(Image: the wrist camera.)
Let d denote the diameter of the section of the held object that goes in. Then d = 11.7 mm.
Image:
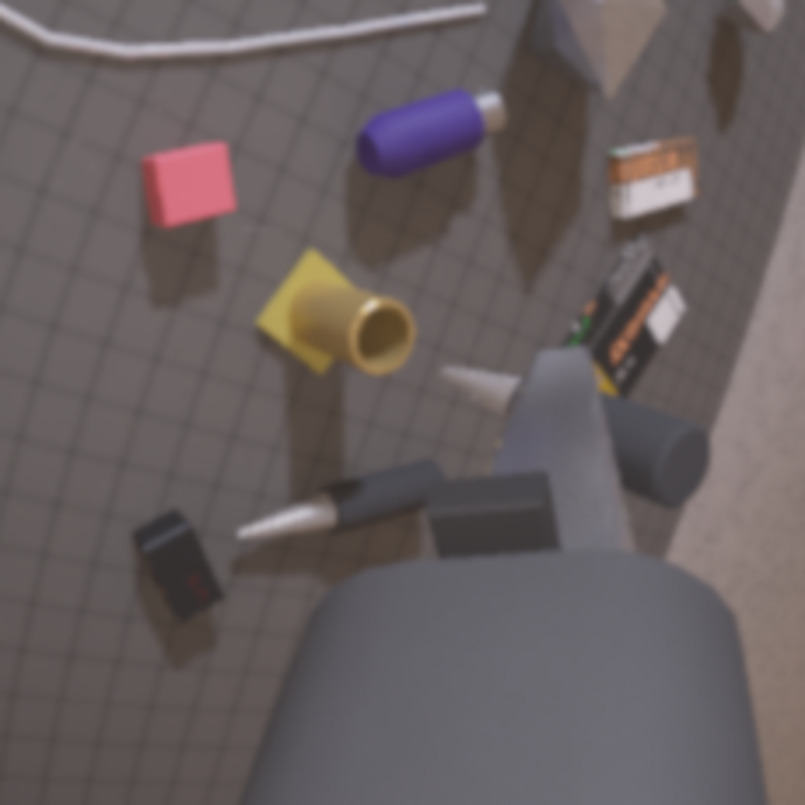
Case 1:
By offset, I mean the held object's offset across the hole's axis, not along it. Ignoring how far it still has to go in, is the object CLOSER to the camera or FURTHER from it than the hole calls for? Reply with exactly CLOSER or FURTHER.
FURTHER

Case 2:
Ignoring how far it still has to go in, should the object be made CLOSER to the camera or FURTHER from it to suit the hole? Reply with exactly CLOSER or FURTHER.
CLOSER

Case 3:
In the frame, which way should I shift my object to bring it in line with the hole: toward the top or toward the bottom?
top

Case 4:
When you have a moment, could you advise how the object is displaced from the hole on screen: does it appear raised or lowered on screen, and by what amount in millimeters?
Lowered, 2.9 mm

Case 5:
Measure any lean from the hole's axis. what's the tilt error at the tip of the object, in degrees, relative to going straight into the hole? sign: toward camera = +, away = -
-2°

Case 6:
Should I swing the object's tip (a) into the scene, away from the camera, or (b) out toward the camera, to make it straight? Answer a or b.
b
